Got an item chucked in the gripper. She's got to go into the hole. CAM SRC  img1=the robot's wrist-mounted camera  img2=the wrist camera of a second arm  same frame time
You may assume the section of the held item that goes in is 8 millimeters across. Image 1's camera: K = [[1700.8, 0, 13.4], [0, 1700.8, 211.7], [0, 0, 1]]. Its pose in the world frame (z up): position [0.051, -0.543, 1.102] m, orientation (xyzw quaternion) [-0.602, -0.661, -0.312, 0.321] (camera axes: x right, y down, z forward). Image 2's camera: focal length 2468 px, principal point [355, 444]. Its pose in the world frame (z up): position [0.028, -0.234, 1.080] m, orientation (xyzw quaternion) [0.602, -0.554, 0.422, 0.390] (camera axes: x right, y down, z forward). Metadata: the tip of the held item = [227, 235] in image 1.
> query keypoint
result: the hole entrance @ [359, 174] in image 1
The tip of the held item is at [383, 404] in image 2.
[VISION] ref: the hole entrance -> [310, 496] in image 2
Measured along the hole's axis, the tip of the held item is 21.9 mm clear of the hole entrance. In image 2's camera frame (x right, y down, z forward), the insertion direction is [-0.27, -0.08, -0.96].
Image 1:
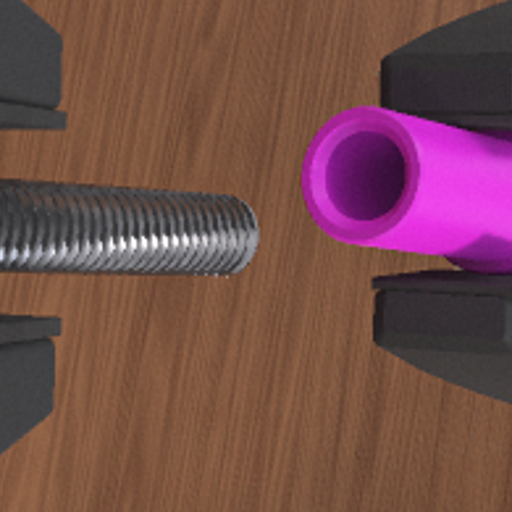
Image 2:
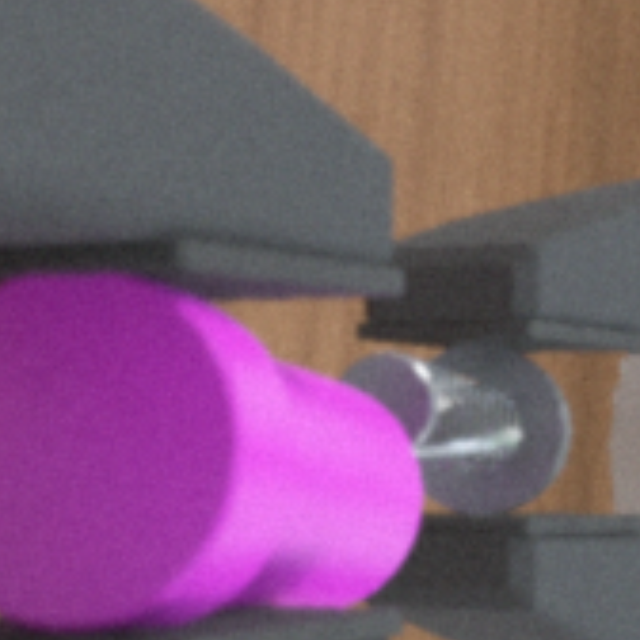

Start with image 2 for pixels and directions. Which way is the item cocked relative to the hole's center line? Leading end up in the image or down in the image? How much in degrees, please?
down, 2 degrees

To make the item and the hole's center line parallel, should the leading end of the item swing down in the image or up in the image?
up

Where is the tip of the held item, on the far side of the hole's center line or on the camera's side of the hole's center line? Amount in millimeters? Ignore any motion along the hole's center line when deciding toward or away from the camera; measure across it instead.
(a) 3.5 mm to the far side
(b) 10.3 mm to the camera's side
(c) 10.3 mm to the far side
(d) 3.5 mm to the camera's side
a

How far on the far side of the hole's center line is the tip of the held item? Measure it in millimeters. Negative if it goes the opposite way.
+3.5

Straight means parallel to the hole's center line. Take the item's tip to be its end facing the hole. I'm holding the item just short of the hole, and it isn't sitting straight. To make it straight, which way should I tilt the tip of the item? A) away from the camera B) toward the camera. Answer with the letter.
A

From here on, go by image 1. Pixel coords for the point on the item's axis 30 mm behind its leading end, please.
[5, 225]

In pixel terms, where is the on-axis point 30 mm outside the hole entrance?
[196, 142]

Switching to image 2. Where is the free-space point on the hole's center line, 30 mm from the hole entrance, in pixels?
[426, 521]

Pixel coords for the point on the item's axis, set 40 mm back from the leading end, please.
[474, 427]

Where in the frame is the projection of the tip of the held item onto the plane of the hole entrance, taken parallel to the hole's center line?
[292, 371]

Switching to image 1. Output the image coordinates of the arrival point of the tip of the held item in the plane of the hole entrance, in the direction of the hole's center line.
[343, 250]
